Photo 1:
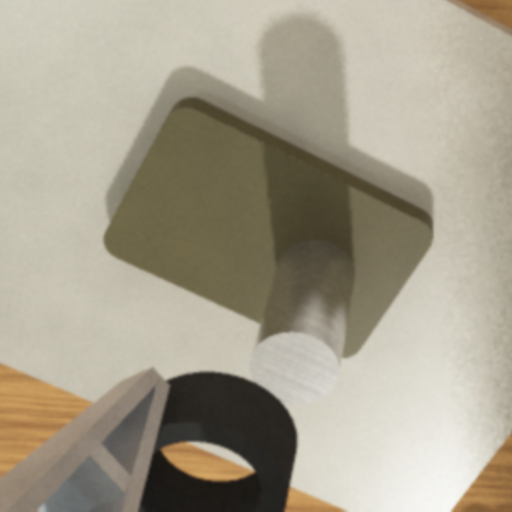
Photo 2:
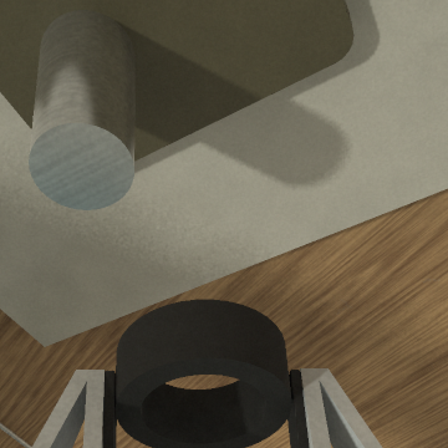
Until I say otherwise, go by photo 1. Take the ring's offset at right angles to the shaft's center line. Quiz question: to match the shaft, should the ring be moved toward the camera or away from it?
Away from it
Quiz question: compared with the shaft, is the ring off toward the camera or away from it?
Toward it
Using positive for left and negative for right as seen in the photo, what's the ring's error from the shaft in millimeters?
+10.1 mm
